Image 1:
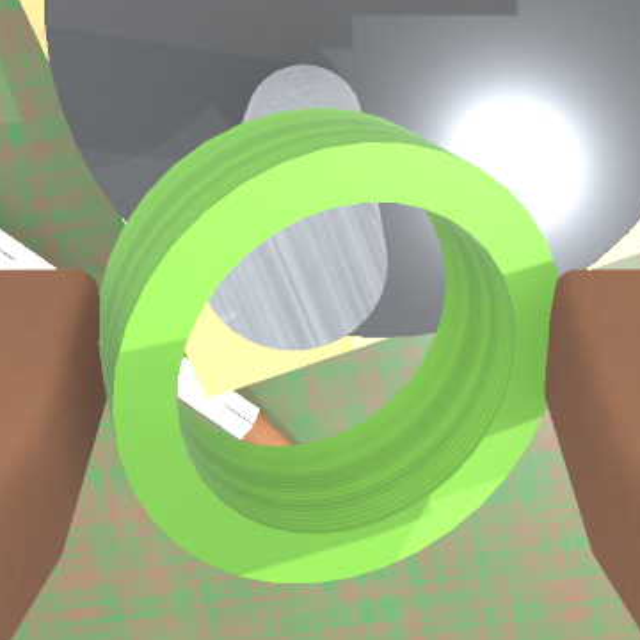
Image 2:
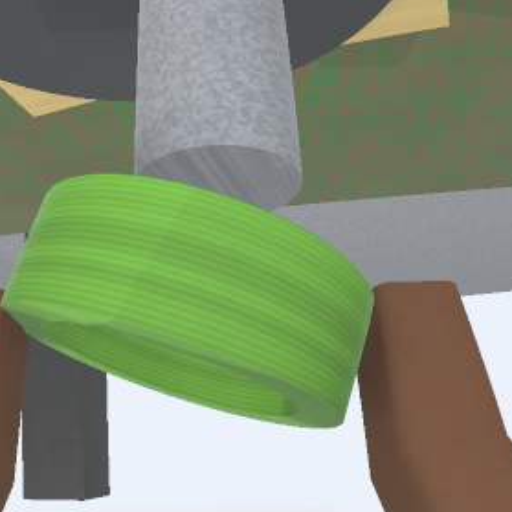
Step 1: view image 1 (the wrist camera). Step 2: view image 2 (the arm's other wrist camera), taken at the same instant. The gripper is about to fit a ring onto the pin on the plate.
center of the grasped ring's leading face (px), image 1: [307, 307]
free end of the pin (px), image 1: [292, 265]
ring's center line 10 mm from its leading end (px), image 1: [345, 358]
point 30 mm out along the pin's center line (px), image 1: [277, 445]
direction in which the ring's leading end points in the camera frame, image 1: [-0.33, -0.24, 0.91]
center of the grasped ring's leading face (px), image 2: [206, 261]
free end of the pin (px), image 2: [218, 187]
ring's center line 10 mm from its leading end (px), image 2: [176, 348]
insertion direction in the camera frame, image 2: [-0.01, -0.94, 0.35]
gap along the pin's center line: 9.0 mm
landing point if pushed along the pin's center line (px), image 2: [204, 186]
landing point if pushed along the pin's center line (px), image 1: [308, 267]
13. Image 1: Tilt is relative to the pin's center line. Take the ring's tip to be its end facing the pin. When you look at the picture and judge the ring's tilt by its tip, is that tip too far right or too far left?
The tip is too far left.
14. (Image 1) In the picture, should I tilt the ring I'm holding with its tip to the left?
No
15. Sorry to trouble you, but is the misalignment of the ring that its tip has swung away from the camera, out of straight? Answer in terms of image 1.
Yes
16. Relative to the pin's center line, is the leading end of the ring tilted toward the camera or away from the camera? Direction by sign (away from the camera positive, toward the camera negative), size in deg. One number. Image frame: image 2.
-1
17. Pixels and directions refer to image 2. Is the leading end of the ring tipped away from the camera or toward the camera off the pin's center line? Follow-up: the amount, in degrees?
toward, 1°
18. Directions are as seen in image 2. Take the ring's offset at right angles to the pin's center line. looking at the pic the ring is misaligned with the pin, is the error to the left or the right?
to the left
